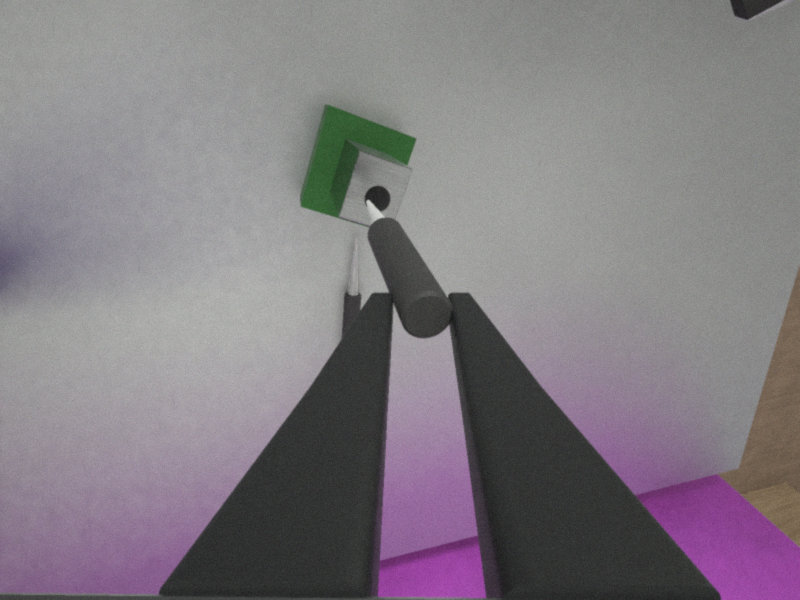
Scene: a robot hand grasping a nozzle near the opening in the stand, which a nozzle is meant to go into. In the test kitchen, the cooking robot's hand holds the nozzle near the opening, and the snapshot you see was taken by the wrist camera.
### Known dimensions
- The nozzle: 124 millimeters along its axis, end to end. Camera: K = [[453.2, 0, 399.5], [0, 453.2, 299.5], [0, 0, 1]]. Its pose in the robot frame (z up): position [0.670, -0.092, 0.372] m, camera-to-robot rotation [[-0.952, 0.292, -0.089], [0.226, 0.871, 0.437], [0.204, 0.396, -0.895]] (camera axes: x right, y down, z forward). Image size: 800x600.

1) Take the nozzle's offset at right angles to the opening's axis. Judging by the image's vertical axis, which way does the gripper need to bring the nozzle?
Down

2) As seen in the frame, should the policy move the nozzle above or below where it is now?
Below

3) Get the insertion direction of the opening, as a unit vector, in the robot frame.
[0.00, 0.00, -1.00]

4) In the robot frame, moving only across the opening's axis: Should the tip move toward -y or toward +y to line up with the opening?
+y

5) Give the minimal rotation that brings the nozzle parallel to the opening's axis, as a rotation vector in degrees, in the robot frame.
[3, -1, 0]

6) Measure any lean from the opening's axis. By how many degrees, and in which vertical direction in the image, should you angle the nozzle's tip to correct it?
3.0° down

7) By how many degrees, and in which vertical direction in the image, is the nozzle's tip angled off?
3.0° up

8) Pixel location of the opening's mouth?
[377, 199]

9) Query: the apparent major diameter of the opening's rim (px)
27 px

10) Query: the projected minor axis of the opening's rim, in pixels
26 px

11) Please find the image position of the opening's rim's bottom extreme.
[377, 212]

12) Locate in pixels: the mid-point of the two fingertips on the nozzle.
[420, 302]

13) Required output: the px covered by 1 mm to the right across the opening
1.8

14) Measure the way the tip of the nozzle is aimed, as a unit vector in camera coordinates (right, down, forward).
[-0.19, -0.44, 0.87]

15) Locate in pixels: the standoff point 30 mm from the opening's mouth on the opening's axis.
[387, 211]

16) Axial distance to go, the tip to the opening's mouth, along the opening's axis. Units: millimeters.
Can't tell exactly from nearly end-on: roughly 0 to 21 mm. A side view would settle it.

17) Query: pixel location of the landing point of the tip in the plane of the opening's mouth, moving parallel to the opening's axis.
[363, 195]
